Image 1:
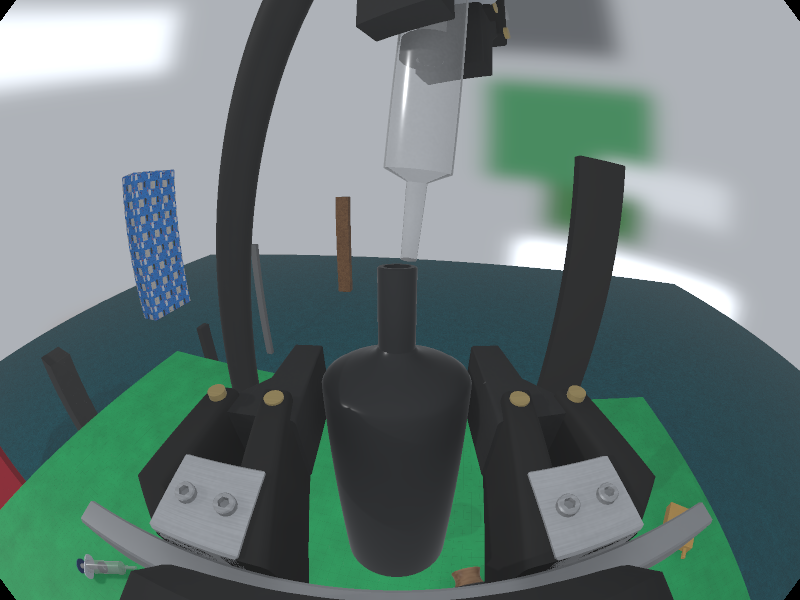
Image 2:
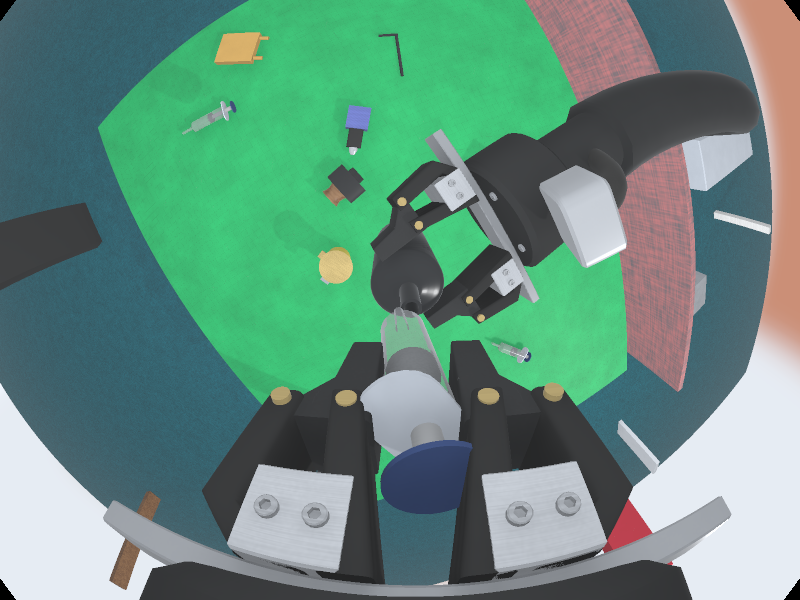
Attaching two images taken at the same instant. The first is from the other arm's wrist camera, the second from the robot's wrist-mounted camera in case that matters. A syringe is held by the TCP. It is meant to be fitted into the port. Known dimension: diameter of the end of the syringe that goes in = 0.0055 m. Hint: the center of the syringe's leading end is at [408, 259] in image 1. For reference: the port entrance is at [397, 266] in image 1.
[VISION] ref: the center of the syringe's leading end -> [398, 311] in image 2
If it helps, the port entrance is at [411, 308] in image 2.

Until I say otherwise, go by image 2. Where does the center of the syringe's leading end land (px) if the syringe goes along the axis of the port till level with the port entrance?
[398, 310]

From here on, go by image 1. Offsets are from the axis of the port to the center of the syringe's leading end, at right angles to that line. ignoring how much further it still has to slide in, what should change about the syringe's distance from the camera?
make it closer

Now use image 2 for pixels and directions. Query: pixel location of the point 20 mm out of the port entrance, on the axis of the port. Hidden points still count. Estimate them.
[415, 330]

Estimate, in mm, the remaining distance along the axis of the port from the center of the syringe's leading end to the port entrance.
1.0 mm

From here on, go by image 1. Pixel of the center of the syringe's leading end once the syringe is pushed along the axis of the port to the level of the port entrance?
[408, 263]

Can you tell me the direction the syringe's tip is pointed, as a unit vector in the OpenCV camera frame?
[-0.10, 0.93, 0.36]

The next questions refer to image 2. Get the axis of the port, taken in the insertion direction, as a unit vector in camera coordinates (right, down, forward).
[-0.04, -0.42, 0.91]

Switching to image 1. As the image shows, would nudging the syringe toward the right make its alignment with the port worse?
Yes

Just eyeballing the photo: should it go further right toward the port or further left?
It should go further left.

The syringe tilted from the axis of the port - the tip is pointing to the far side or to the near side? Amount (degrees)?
Far side, 6.4 degrees

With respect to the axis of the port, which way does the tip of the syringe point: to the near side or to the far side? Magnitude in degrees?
Far side, 6.4 degrees

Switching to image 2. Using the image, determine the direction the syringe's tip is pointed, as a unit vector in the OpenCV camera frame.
[-0.08, -0.29, 0.95]

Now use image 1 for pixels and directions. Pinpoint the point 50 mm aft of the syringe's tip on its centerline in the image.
[427, 78]

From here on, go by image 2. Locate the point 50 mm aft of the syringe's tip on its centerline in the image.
[409, 361]

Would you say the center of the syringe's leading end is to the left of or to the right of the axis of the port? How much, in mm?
Left, 6.4 mm

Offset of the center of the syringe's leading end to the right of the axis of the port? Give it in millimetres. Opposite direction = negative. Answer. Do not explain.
-6.4

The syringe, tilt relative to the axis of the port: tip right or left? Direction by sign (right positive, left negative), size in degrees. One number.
-3.1
